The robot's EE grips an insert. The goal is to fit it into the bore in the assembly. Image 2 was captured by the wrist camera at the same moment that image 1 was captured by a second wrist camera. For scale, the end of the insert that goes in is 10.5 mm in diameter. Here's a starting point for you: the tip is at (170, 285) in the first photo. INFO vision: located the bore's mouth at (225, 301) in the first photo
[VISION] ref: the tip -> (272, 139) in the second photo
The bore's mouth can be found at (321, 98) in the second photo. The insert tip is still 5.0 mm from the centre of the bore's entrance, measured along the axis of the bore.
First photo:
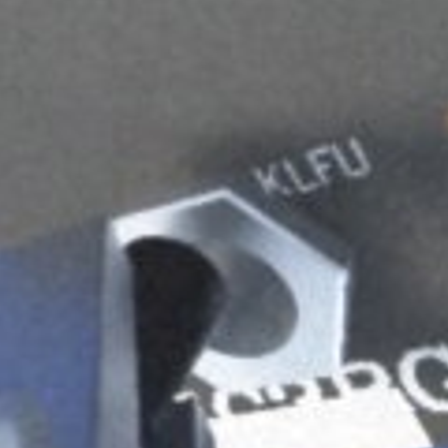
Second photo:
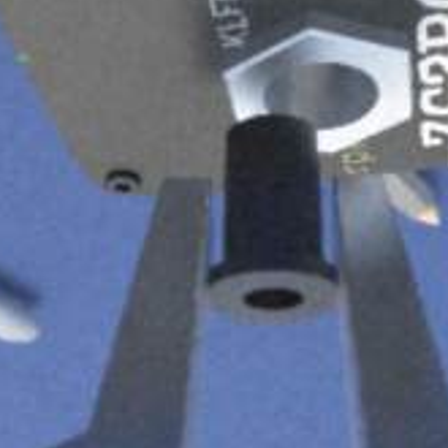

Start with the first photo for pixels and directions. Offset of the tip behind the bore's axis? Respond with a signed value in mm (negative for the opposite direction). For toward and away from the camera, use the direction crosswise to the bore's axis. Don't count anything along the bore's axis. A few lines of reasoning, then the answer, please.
The first photo: tip at (170, 285), bore at (225, 301)
The second photo: tip at (272, 139), bore at (321, 98)
Let g be the gap along the axis, d the offset away from the first photo's camera, and s the offset to the right in the first photo
s ≈ -4.7 mm
In the first photo it looks 1.0 mm out along the axis: 0.72 g + 0.7 d + 0.02 s = 1.0
In the second photo it looks -5.9 mm across the axis (right is positive): 0.65 d + 0.76 s = -5.9
Solving: g = 5.0 mm, d = -3.6 mm
Answer: -3.6

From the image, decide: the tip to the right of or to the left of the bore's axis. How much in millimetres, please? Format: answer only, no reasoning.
4.7 mm left
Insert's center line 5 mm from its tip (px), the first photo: (145, 323)
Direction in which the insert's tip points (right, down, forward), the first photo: [0.45, -0.39, 0.80]
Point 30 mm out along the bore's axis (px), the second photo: (337, 341)
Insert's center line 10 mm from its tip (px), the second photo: (272, 217)
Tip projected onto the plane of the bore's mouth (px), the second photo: (271, 103)
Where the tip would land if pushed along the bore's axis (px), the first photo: (192, 250)

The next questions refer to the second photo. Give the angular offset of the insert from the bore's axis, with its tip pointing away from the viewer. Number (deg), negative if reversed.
-1
